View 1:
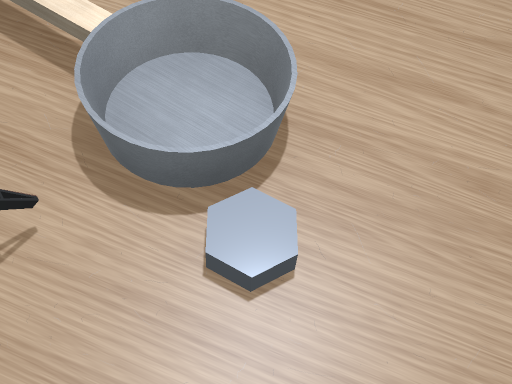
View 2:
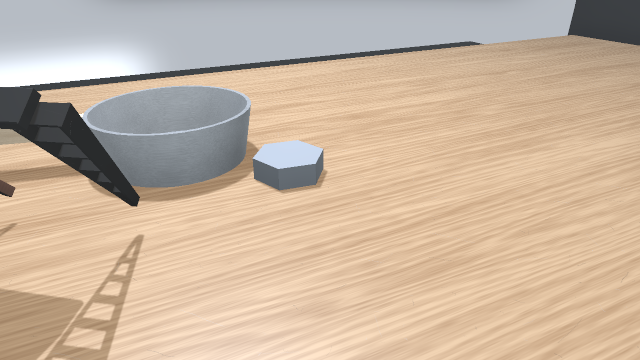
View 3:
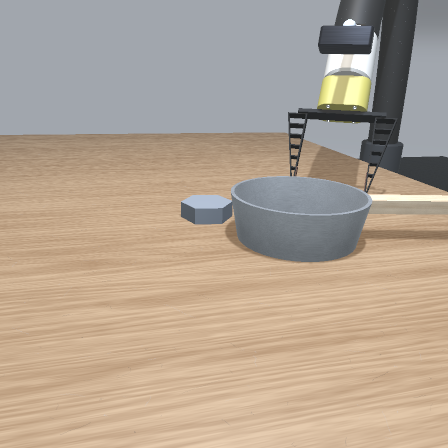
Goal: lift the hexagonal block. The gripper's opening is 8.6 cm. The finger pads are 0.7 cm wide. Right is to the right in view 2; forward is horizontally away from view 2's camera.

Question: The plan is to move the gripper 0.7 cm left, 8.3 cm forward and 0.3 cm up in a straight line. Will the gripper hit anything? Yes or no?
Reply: Yes
